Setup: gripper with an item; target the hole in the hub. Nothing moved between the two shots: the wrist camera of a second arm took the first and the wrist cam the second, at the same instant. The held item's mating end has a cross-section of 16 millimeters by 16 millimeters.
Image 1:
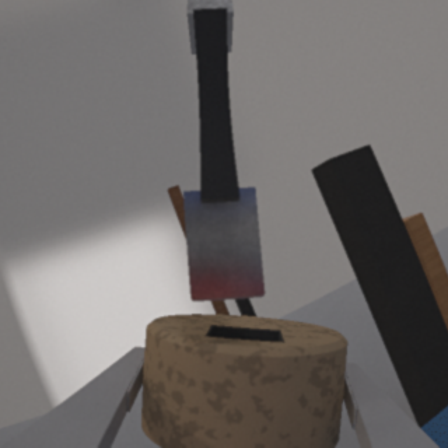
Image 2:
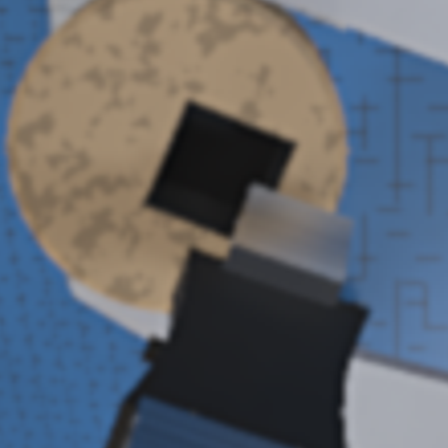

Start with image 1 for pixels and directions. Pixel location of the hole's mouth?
[245, 333]
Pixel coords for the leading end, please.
[227, 298]
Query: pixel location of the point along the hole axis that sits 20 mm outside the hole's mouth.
[251, 257]
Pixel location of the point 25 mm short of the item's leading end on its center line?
[219, 193]
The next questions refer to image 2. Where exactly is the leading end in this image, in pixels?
[286, 246]
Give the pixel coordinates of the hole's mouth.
[220, 174]
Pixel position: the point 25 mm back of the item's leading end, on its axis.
[268, 314]
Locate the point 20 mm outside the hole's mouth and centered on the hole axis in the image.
[218, 204]
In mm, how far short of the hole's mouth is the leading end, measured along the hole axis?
10.1 mm
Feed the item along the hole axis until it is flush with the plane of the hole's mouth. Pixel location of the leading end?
[284, 229]
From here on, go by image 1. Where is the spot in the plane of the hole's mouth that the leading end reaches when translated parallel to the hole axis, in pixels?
[224, 341]
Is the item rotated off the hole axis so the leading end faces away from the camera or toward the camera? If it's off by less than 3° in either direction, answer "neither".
toward
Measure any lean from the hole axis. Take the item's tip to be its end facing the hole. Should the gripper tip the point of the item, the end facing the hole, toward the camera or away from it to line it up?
Away from it
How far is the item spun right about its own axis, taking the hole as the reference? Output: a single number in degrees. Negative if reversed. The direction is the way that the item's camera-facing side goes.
+3
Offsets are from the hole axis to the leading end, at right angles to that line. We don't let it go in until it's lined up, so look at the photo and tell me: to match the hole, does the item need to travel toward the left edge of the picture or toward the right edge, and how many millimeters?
Toward the right edge, 4.8 mm
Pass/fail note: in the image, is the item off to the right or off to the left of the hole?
Off to the left
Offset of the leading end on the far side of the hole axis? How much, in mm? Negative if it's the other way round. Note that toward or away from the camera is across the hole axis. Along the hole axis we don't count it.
-12.7
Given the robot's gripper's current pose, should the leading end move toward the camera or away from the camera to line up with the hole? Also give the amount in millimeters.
12.7 mm away
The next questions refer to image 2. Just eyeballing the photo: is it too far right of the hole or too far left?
It's too far right.
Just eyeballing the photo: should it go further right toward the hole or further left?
It should go further left.
